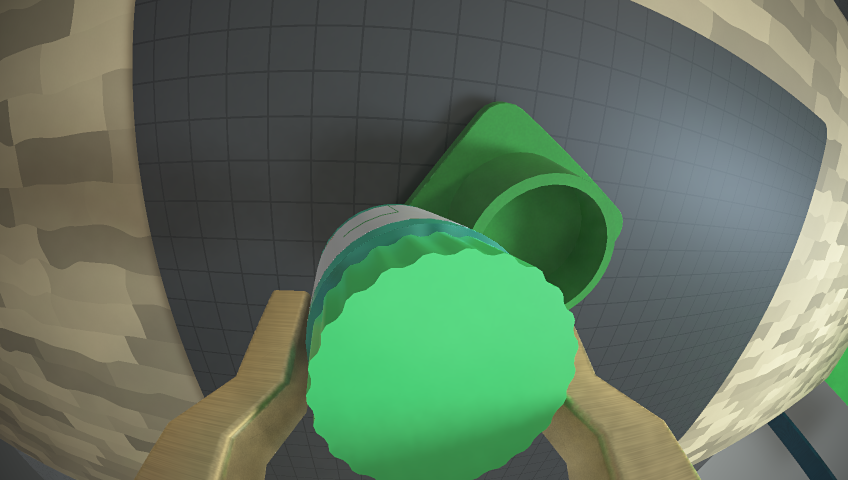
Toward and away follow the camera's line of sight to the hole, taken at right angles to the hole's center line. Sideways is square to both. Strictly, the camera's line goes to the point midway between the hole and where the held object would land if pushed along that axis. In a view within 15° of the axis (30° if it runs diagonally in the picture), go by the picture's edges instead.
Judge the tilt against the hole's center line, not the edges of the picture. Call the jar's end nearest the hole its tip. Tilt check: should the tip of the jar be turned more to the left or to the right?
right
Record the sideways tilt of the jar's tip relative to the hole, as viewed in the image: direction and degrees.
Left, 12.4°
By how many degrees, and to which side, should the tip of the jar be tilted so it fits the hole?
12.4° to the right
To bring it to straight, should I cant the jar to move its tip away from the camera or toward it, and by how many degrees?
Tip toward the camera, 10.9°
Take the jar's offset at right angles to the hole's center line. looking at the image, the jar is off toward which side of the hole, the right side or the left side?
the left side
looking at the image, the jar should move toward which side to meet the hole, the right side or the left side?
the right side
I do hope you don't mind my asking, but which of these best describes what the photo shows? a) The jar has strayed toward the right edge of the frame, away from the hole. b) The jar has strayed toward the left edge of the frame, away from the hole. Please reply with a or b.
b
